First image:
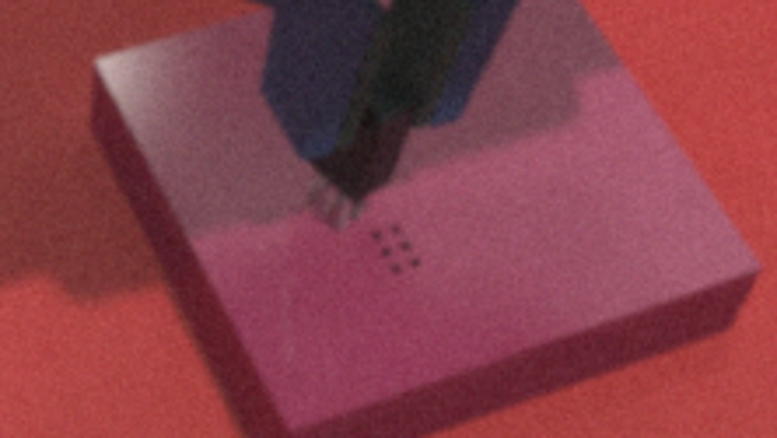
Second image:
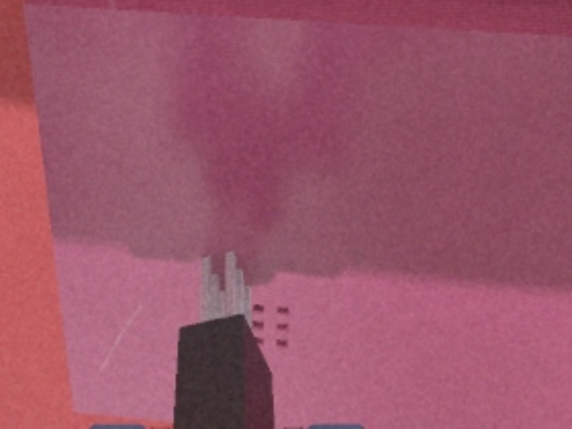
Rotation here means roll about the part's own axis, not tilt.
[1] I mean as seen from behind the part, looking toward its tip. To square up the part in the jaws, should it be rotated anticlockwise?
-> No

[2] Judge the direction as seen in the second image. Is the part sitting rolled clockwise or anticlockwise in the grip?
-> Anticlockwise

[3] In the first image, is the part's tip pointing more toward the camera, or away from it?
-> Away

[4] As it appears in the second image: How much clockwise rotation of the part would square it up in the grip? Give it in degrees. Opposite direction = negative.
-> +19

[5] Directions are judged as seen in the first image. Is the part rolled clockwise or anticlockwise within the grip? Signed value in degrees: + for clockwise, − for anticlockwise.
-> -19
